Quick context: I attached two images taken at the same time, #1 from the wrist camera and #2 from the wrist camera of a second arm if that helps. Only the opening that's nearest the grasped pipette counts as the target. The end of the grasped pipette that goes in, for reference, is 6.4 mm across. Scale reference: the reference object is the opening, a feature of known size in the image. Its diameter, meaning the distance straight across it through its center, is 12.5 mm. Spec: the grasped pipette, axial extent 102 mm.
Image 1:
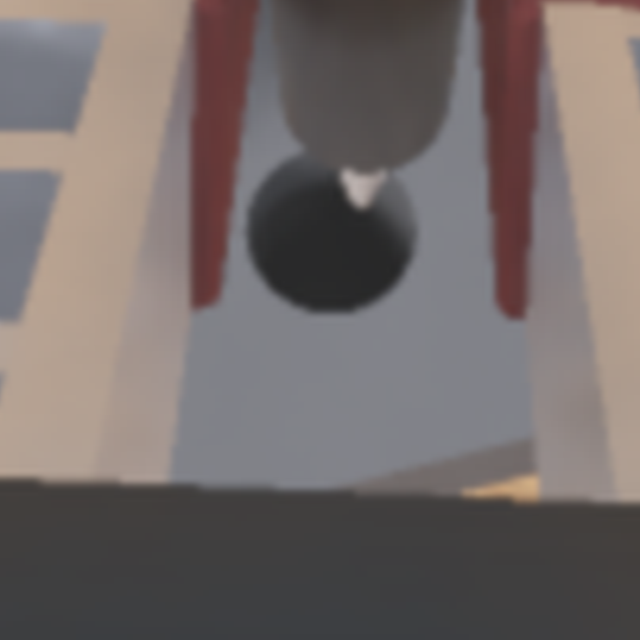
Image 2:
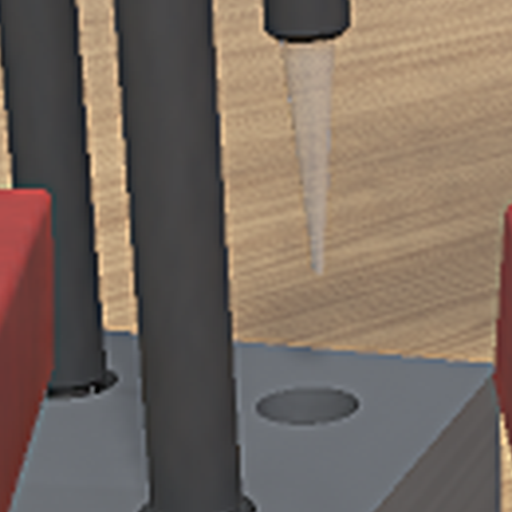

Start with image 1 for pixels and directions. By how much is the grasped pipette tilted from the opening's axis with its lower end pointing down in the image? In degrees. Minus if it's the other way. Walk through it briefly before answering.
Lower end at [362, 196]
30 mm back along its center line: [365, 87]
If it were straight, that would be at [365, 87]
The difference has a component of 0.0 px down in the image
At about 17.04 px/mm, that's 0.0 / 17.04 = 0.0 mm
Its upper end leans asin(0.0 / 30) = 0° that way
So: 0
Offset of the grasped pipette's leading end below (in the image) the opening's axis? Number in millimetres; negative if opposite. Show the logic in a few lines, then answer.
Lower end at [362, 196], opening at [331, 230]
Gap along the axis ≈ 16.2 mm
Pushed straight in, it lands at [360, 242]
Its miss has a component of 12.4 px down in the image
Scale that way ≈ 13.54 px/mm
Offset = 12.4 / 13.54 = 0.9 mm
So: +0.9
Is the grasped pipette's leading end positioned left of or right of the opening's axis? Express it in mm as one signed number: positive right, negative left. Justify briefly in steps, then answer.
Lower end at [362, 196], opening at [331, 230]
Gap along the axis ≈ 16.2 mm
Pushed straight in, it lands at [360, 242]
Its miss has a component of 29.4 px right
Scale that way ≈ 13.84 px/mm
Offset = 29.4 / 13.84 = 2.1 mm
So: +2.1
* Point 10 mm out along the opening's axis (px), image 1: [330, 202]
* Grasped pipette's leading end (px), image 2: [318, 272]
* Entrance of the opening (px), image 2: [307, 405]
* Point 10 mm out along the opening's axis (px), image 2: [303, 326]
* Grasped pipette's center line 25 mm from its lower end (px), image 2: [308, 63]
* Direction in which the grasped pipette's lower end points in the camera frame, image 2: [0.07, 0.95, 0.31]
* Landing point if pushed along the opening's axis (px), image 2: [323, 401]
